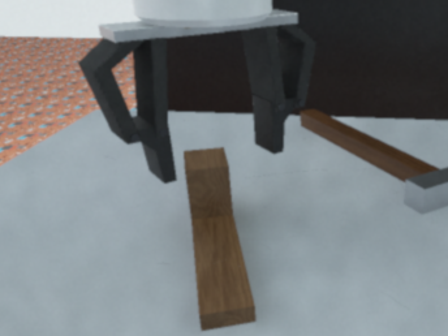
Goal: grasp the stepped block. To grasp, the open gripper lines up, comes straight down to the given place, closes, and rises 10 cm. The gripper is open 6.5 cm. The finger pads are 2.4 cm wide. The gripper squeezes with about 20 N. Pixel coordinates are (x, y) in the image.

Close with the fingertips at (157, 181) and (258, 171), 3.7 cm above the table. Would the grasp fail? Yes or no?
No
